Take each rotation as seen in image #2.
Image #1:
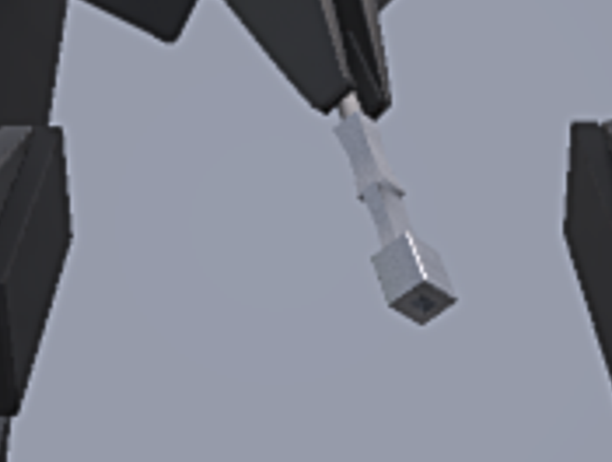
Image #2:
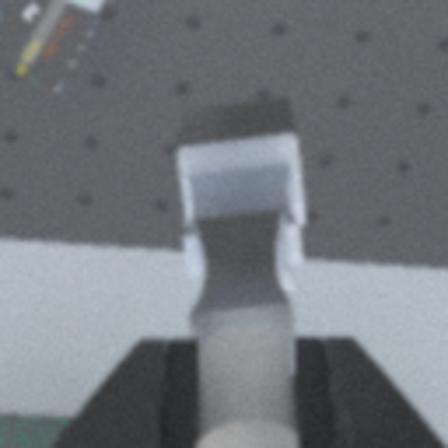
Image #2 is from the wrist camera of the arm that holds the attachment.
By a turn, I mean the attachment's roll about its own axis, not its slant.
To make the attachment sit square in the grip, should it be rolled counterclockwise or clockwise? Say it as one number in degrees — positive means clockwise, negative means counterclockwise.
+6
